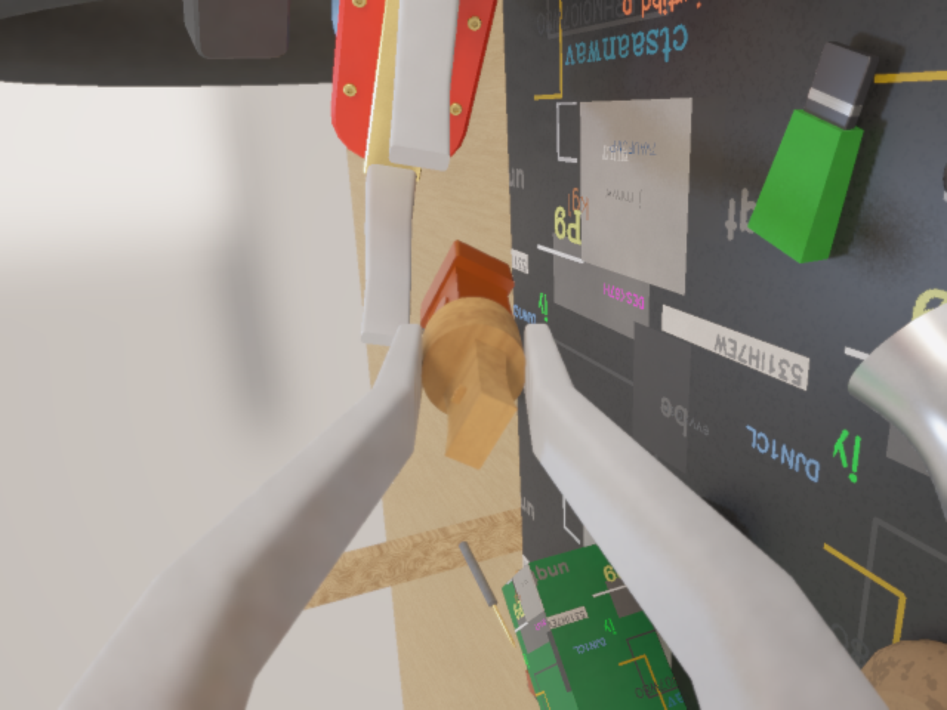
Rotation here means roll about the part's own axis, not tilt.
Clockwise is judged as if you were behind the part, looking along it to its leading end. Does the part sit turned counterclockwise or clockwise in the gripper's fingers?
clockwise
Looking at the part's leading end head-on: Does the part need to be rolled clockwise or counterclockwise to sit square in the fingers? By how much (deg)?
28° clockwise
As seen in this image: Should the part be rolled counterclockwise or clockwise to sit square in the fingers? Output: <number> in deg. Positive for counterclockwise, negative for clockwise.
28
